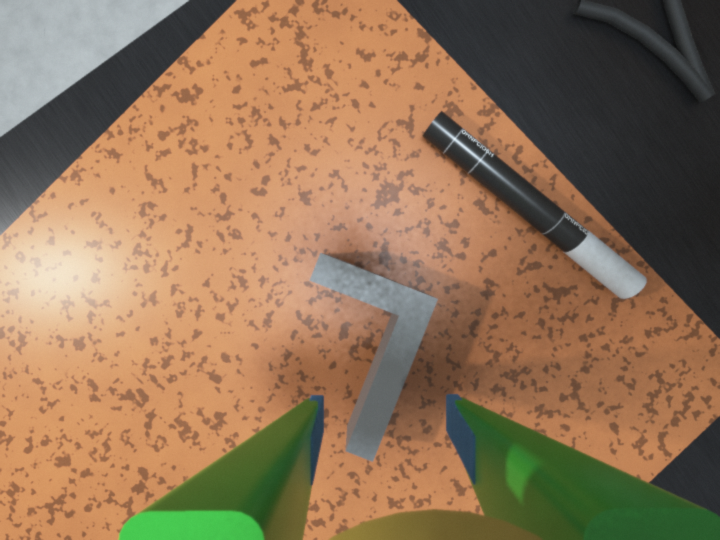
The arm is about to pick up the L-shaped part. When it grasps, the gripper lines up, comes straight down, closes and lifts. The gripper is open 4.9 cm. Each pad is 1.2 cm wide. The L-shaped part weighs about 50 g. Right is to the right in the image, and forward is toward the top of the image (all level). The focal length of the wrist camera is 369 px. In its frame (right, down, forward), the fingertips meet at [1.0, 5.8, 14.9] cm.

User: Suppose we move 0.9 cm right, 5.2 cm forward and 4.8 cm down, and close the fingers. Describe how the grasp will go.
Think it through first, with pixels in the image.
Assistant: Open fingertips: [349, 279] and [441, 278]
Their height above the table: 1.2 cm
Way in: a finger hits the L-shaped part at [347, 266].
Answer: A finger hits the L-shaped part on the way in.
